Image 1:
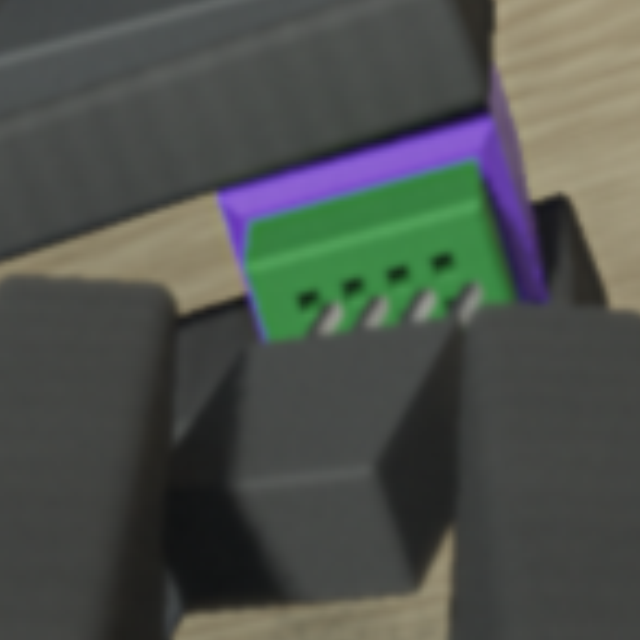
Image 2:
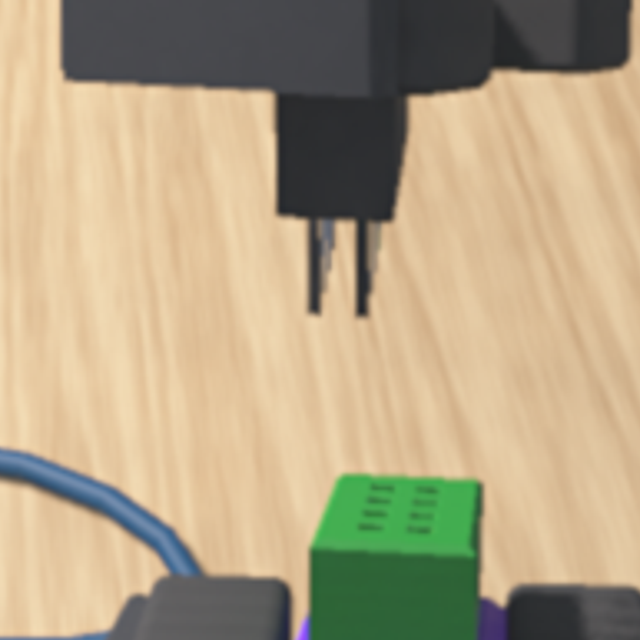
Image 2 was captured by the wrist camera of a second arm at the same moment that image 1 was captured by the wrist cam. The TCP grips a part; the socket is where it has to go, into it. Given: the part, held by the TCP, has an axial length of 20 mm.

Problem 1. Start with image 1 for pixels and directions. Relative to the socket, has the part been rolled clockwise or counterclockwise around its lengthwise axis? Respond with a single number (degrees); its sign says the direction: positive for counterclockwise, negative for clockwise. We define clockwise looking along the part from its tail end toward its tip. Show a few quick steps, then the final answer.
Across its tip, its midline runs from (400, 292) to (420, 352)
Matched to the socket, that would run from (400, 292) to (419, 352)
So it's rolled about 1° counterclockwise
Answer: 1
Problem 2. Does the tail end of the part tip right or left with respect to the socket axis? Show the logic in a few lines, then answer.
Tip at (410, 322)
20 mm back along its center line: (274, 546)
If it were straight, that would be at (417, 512)
The difference has a component of 144.3 px left
At about 23.65 px/mm, that's 144.3 / 23.65 = 6.1 mm
Its tail end leans asin(6.1 / 20) = 18° that way, so its tip points right
Answer: Left
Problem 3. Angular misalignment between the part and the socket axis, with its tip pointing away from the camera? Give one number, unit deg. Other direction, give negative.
-6
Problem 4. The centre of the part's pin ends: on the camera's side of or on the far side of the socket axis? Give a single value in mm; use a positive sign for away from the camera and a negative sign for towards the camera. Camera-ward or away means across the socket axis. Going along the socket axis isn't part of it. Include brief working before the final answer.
Image 1: tip at (410, 322), socket at (383, 306)
Image 2: tip at (345, 279), socket at (402, 506)
Let g be the gap along the axis, d the offset away from image 1's camera, and s the offset to the right in image 1
s ≈ 1.4 mm
In image 1 it looks 0.8 mm out along the axis: 0.38 g + 0.92 d - 0.01 s = 0.8
In image 2 it looks 12.2 mm out along the axis: 0.96 g - 0.09 d + 0.26 s = 12.2
Solving: g = 11.9 mm, d = -4.1 mm
Answer: -4.1
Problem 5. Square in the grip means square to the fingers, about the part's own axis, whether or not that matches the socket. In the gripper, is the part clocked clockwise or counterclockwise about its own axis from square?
Counterclockwise
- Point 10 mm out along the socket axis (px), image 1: (384, 383)
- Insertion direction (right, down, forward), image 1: [0.04, -0.16, 0.99]
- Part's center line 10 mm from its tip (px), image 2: (345, 110)
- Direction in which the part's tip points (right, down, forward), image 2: [0.00, 0.90, 0.43]
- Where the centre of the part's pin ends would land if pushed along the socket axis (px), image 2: (341, 491)
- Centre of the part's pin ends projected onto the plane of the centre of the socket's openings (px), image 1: (406, 234)
